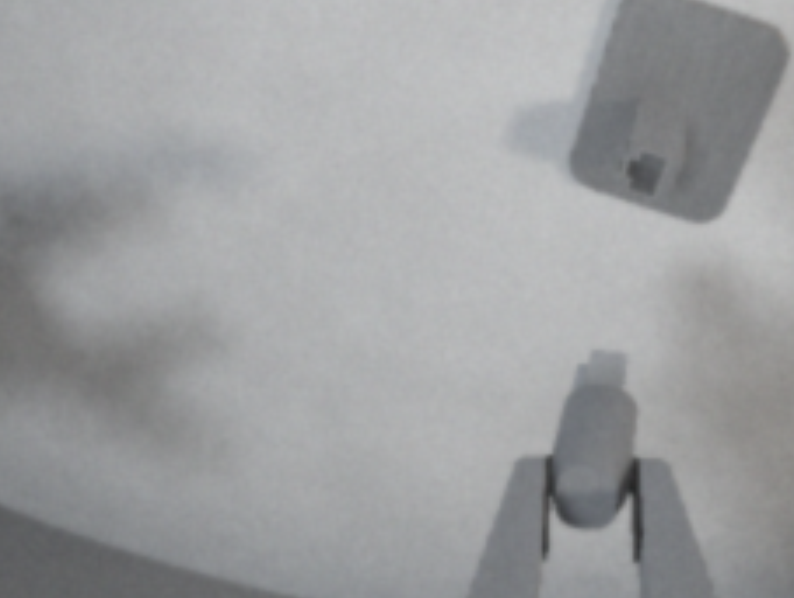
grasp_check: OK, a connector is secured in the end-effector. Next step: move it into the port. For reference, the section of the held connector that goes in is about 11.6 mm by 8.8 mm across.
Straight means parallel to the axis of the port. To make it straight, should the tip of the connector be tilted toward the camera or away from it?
The tip should be tilted 9.9° toward the camera.
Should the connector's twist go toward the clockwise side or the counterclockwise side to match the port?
clockwise
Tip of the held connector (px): (607, 377)
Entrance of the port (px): (647, 173)
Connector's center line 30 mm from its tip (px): (589, 482)
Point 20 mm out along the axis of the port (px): (640, 214)
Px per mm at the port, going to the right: 3.9
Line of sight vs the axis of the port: 29.4 degrees
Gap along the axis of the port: 7.7 cm
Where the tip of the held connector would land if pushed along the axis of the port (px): (647, 173)
